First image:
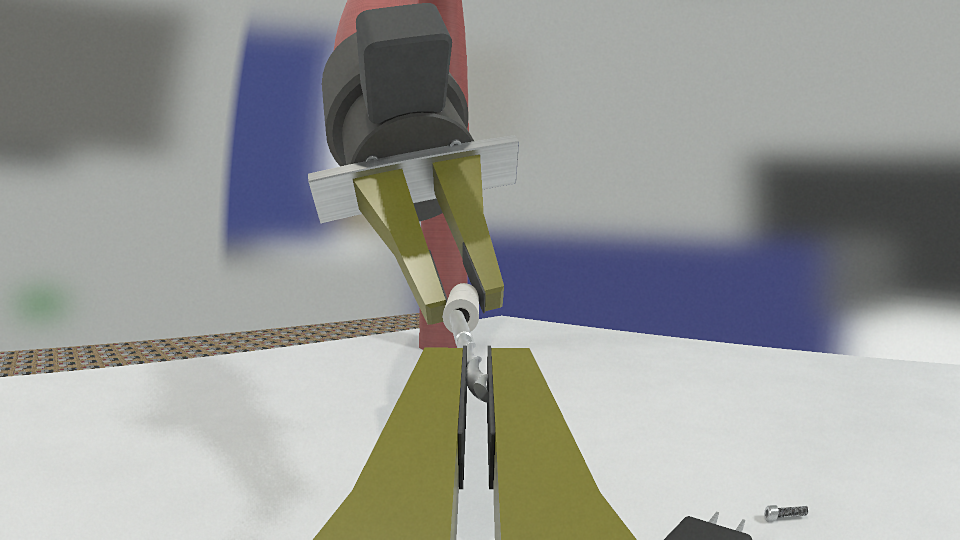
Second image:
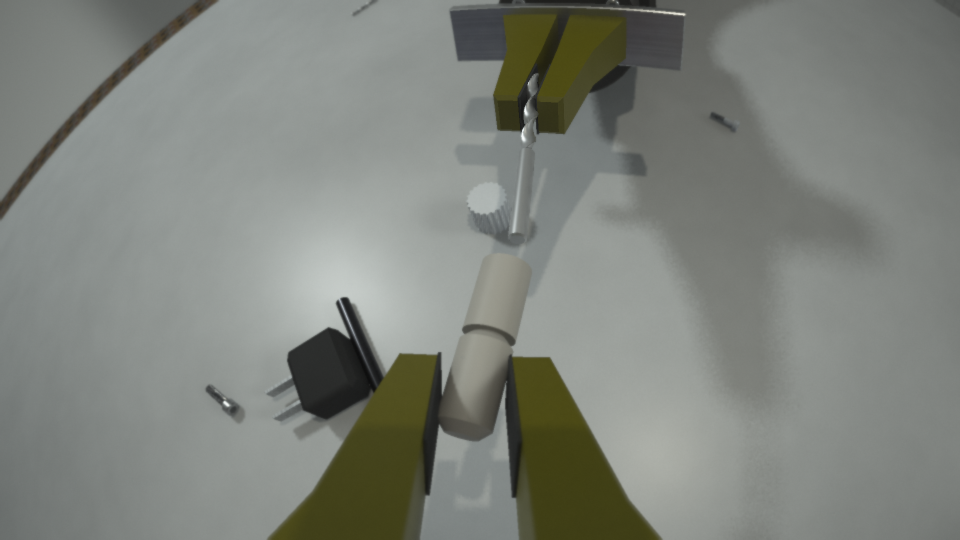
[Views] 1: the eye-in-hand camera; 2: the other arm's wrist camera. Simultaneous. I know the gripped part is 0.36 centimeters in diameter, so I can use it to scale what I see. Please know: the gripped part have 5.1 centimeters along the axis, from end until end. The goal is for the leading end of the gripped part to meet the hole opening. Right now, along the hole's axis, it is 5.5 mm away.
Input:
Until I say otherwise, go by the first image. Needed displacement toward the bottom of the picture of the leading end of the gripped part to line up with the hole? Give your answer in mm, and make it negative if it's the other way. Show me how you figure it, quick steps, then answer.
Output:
Leading end at [456, 316], hole at [460, 317]
Gap along the axis ≈ 5.5 mm
Pushed straight in, it lands at [457, 312]
Its miss has a component of 4.8 px toward the top of the picture
Scale that way ≈ 3.8 px/mm
Offset = 4.8 / 3.8 = 1.3 mm
Final answer: 1.3
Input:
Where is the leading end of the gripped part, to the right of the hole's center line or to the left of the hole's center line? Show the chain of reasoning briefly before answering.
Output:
Leading end at [456, 316], hole at [460, 317]
Gap along the axis ≈ 5.5 mm
Pushed straight in, it lands at [457, 312]
Its miss has a component of 3.5 px left
Scale that way ≈ 3.88 px/mm
Offset = 3.5 / 3.88 = 0.9 mm
Final answer: Left
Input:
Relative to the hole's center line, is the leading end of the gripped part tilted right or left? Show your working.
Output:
Leading end at [456, 316]
50 mm back along its center line: [481, 389]
If it were straight, that would be at [440, 390]
The difference has a component of 40.1 px right
At about 7.09 px/mm, that's 40.1 / 7.09 = 5.7 mm
Its rear end leans asin(5.7 / 50) = 7° that way, so its leading end points left
Final answer: Left
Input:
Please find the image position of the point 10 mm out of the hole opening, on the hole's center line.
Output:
[459, 325]
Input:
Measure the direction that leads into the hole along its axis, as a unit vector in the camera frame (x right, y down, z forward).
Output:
[0.01, -0.12, 0.99]
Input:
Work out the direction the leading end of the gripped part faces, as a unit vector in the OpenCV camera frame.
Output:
[-0.10, -0.12, 0.99]
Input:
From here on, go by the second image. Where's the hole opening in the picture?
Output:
[507, 267]
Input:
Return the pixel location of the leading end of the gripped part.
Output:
[517, 239]
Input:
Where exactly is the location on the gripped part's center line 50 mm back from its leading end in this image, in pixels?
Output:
[534, 81]
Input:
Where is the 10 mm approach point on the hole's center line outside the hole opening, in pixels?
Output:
[518, 224]
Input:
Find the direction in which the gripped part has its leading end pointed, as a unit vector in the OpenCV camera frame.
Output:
[-0.15, 0.86, -0.49]
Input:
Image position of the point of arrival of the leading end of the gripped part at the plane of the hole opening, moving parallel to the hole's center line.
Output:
[511, 264]
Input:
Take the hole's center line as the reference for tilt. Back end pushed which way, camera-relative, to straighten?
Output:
Toward the camera.
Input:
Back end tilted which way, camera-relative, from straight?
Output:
Away from the camera.
